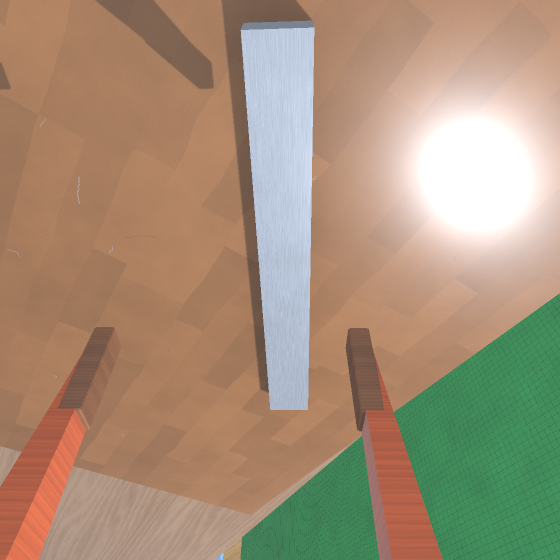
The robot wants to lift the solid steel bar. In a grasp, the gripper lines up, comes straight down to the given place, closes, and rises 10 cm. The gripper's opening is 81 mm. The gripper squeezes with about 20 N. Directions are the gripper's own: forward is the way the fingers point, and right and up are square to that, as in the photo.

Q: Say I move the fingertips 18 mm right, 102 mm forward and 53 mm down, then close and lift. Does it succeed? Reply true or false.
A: true

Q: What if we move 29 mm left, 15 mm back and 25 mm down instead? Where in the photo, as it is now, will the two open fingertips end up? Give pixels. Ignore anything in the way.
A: (43, 412) and (264, 414)

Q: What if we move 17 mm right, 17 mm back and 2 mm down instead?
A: (157, 380) and (403, 381)

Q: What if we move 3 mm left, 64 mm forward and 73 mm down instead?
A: (177, 342) and (318, 343)

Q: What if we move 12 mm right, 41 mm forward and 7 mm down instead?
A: (176, 279) and (361, 279)
